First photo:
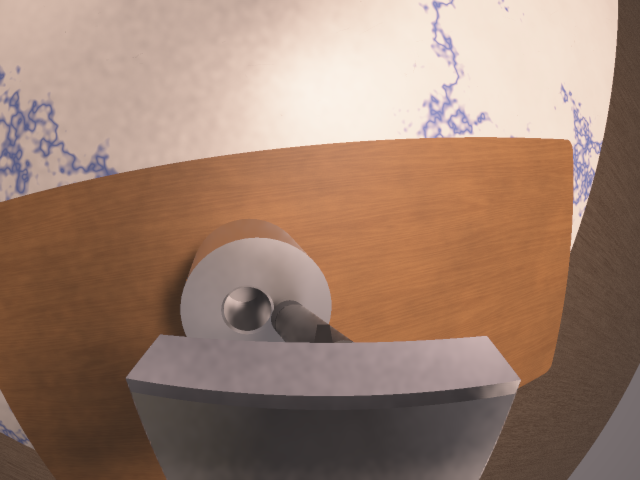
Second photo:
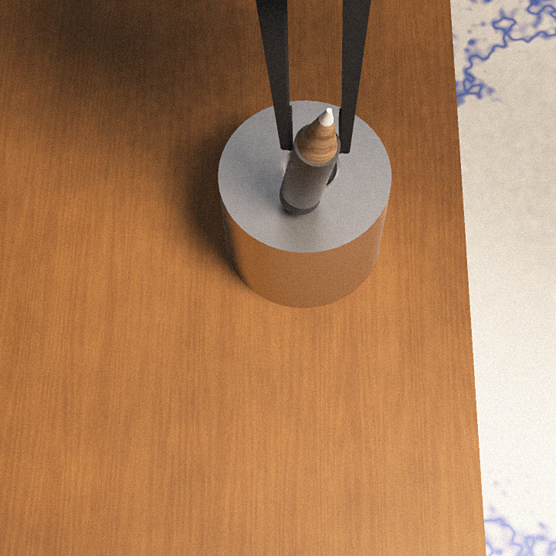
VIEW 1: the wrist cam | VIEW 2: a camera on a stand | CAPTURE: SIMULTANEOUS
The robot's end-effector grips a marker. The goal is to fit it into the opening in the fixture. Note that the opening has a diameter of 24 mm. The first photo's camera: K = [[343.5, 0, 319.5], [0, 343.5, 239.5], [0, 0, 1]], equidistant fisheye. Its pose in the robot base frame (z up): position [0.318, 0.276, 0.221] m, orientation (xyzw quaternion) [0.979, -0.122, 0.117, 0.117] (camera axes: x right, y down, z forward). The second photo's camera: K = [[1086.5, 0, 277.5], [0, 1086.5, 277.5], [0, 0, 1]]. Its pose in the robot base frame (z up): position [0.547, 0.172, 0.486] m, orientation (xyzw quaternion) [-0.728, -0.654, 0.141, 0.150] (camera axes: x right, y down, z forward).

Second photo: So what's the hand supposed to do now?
Swing the marker's tail end 6° left and 8° away from the camera, pivoting on its leading end. Move the marker 4 mm right and 19 mm away from the camera. Then guide it straight in.
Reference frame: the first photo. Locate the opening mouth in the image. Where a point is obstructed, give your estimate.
[247, 310]
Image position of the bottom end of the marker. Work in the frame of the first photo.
[288, 317]
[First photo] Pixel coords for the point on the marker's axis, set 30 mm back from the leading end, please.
[310, 337]
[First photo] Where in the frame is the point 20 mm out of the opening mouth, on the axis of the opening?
[250, 328]
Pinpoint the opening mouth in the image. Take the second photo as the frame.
[310, 165]
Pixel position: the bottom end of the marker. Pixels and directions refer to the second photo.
[299, 196]
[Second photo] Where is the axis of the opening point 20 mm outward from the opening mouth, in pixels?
[311, 142]
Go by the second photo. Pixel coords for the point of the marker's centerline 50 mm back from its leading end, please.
[314, 153]
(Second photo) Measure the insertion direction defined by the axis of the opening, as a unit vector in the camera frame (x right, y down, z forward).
[0.01, 0.40, 0.92]
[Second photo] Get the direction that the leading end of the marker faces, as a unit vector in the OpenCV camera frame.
[-0.10, 0.26, 0.96]
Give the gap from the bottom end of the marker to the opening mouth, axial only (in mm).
6 mm
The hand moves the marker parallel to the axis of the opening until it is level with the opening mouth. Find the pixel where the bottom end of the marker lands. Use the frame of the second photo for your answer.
[299, 202]
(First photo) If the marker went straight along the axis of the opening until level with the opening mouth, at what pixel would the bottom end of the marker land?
[285, 312]
